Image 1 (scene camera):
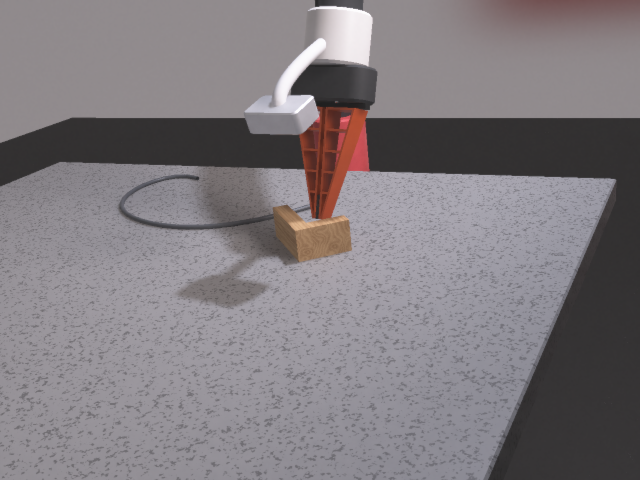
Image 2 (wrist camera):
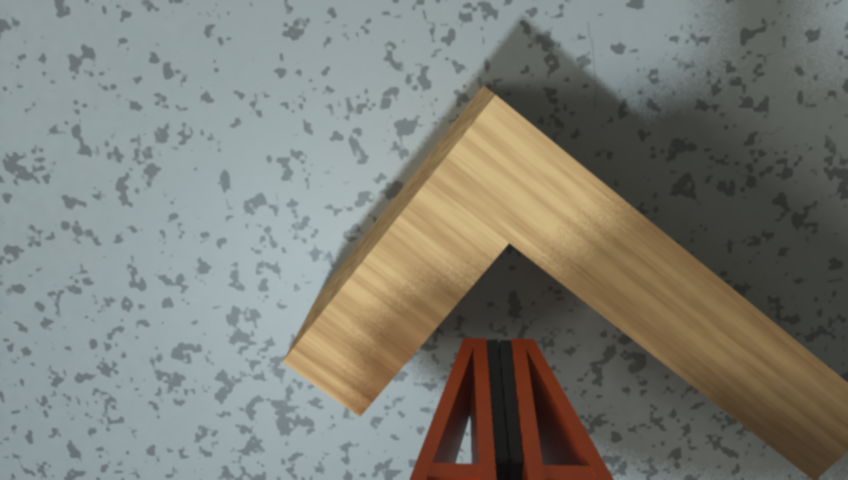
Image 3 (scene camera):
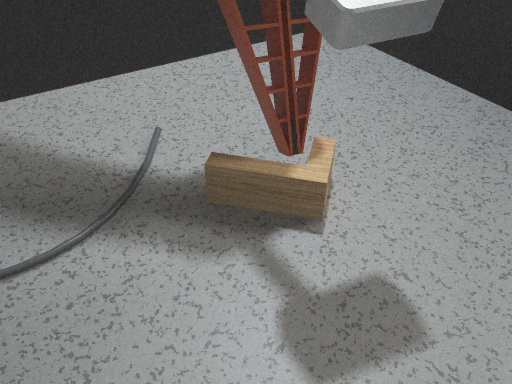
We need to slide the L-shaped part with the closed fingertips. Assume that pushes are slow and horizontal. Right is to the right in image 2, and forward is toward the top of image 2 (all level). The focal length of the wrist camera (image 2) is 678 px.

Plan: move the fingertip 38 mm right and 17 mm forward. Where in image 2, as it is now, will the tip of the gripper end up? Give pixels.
(714, 289)

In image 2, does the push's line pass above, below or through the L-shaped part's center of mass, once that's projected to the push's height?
Below it

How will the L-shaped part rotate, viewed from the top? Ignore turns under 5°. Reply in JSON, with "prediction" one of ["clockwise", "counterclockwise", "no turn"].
{"prediction": "counterclockwise"}

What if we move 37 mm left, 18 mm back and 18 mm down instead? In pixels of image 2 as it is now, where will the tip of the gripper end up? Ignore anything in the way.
(316, 410)
